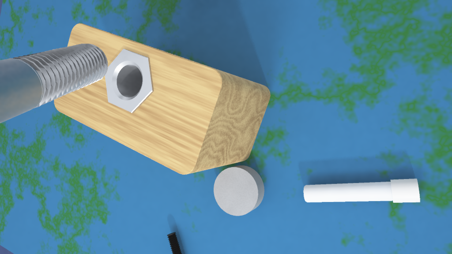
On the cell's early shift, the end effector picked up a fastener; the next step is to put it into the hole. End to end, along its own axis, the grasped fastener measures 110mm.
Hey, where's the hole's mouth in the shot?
[127, 80]

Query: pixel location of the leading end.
[90, 62]

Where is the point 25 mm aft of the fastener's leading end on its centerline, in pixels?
[63, 70]

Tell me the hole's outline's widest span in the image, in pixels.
33

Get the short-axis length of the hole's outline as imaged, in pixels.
25

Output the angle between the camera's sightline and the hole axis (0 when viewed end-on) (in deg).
42

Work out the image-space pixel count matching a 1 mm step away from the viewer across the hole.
1.3

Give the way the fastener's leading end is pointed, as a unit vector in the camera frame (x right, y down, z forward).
[0.11, -0.33, 0.94]

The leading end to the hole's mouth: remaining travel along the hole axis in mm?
35.3 mm

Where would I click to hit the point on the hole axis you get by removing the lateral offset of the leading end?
[80, 72]

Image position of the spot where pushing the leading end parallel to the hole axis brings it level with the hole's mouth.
[136, 72]

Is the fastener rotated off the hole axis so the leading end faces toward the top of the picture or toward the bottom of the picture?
up

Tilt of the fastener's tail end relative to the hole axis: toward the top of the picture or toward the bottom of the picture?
down

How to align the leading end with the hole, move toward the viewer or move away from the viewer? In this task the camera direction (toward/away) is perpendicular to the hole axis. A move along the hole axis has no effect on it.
away

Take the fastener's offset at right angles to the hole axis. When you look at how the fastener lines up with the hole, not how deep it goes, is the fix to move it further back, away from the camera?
Yes

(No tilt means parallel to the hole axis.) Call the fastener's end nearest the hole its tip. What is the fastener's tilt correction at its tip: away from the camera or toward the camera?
The tip needs 22° toward the camera.

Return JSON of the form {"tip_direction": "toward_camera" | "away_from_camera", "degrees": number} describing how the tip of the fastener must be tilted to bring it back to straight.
{"tip_direction": "toward_camera", "degrees": 22}
